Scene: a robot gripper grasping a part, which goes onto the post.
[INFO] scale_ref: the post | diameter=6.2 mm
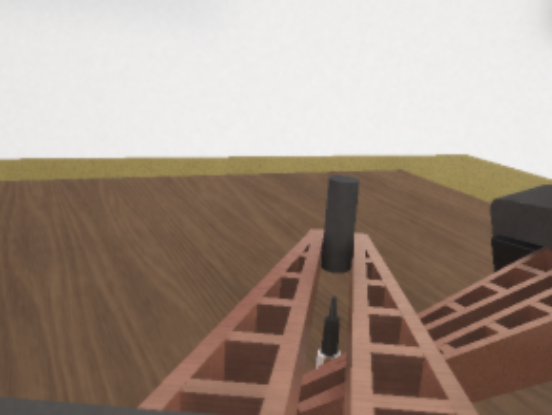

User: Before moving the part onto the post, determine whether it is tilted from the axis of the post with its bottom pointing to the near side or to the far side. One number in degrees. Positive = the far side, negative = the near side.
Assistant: 0.0
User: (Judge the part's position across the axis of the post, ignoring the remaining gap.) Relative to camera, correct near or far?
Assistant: Far
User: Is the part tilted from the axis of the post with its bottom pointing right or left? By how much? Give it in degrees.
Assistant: 0.1° right
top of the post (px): [334, 296]
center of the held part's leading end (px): [335, 267]
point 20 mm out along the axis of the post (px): [339, 244]
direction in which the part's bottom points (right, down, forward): [-0.10, 0.95, 0.31]
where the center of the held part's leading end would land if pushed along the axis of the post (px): [331, 311]
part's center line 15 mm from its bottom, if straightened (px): [340, 224]
